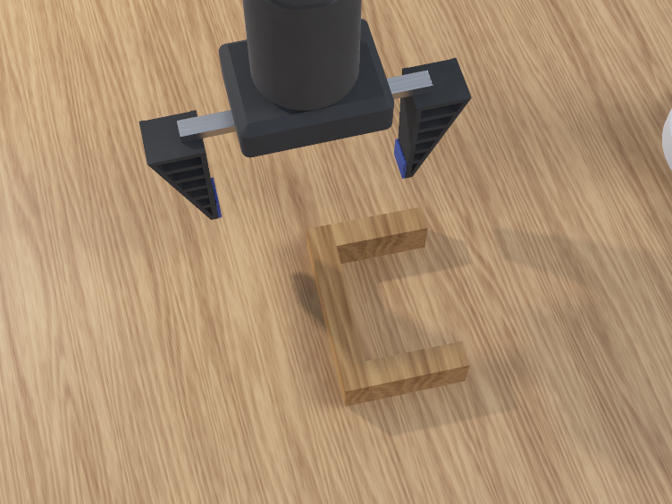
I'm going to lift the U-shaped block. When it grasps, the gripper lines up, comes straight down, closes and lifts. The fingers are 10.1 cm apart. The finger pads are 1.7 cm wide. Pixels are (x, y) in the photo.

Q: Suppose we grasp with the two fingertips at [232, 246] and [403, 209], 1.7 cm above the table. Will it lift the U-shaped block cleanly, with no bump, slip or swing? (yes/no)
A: no
